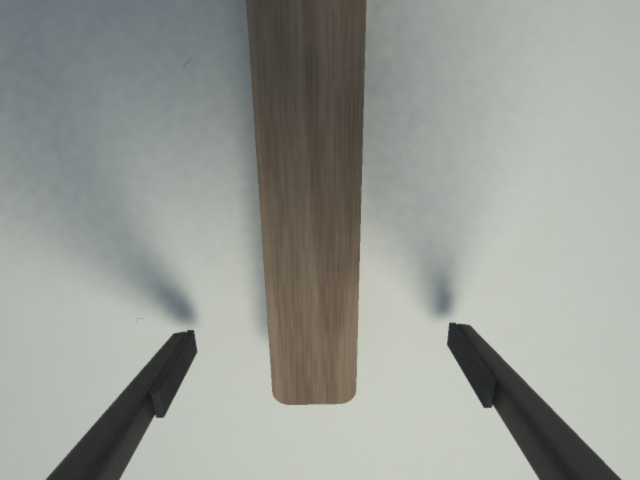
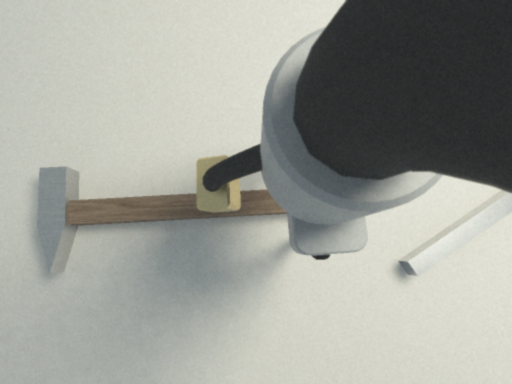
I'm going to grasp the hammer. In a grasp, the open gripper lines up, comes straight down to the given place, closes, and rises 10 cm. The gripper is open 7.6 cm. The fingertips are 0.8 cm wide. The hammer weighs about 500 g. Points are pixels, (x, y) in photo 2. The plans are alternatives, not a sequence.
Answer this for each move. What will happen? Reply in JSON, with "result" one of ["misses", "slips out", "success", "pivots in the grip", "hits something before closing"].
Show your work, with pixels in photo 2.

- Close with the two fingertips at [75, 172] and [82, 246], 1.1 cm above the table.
Way in: a finger hits the hammer at [66, 168].
Answer: {"result": "hits something before closing"}

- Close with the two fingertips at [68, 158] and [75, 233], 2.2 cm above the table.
Way in: clear.
The fingers overlap it by 0.5 cm from their tips.
They meet a corner or a slope.
That's too steep for friction to hold.
Answer: {"result": "slips out"}
